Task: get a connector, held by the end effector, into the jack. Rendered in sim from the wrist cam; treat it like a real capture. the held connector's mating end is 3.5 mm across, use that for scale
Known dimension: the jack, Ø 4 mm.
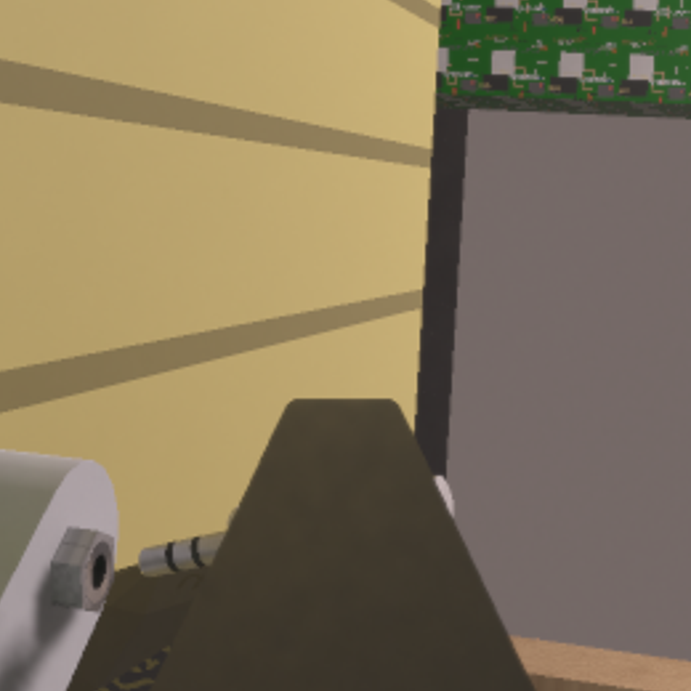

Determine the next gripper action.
Tilt the connector's back end 16 deg down in the image and 12 deg away from the camera, pivoting on its leading end. Move the connector 1.7 mm down in the image and 7.7 mm toward the camera. Then slide it straight in.
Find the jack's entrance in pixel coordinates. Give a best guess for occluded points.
(98, 571)
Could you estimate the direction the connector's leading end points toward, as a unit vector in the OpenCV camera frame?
[-0.89, 0.27, 0.37]
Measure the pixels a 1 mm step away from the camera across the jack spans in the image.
3.5
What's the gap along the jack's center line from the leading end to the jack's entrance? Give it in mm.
2.2 mm
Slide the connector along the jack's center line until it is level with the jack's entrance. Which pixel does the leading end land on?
(126, 561)
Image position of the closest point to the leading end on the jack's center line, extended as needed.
(116, 574)
